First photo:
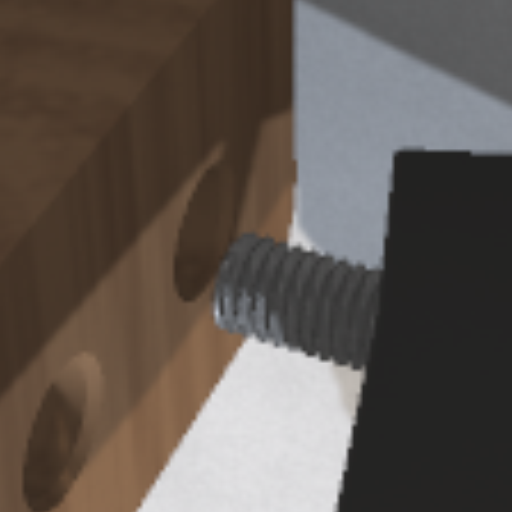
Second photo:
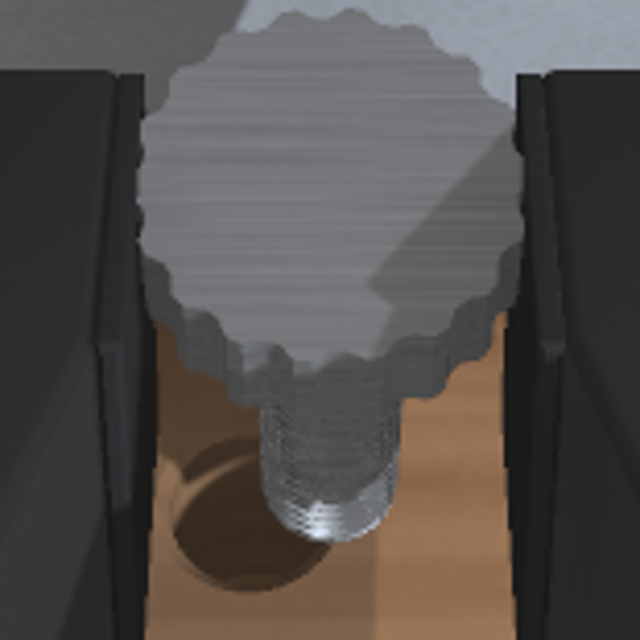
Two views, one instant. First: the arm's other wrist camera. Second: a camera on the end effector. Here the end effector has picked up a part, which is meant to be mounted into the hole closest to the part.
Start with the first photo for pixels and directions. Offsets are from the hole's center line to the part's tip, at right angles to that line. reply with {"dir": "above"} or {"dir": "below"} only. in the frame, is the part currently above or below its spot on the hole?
{"dir": "below"}

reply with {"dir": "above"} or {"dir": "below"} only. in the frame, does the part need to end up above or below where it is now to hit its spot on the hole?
{"dir": "above"}
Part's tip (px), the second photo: (330, 481)
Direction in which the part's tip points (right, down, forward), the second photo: [0.00, 0.58, 0.82]
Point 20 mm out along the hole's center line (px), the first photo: (456, 295)
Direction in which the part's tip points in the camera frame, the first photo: [-0.94, -0.24, 0.24]
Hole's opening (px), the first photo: (205, 231)
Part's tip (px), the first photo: (233, 279)
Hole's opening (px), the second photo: (249, 503)
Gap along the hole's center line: 1.9 mm
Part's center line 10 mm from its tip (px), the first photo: (353, 315)

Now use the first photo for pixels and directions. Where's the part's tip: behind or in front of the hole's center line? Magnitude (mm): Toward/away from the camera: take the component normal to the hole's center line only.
3.7 mm behind

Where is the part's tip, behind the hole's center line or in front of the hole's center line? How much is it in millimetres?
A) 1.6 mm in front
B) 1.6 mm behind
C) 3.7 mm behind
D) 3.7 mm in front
C
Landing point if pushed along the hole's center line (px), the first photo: (210, 273)
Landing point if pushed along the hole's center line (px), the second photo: (330, 495)

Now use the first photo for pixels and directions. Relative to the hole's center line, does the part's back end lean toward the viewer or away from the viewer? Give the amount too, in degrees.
1.7 deg toward

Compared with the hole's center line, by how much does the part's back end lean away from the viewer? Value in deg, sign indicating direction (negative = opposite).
-1.7
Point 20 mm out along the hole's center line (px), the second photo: (240, 343)
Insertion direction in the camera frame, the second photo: [0.00, 0.61, 0.79]

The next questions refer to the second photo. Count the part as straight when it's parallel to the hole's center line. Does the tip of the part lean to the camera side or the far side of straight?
It leans to the far side, by 2.4°.

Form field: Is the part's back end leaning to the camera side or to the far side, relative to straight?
The back end leans 2.4° to the camera side.

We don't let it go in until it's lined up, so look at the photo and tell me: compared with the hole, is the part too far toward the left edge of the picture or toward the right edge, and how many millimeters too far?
Toward the right edge, 4.7 mm

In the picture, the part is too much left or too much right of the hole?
Too much right
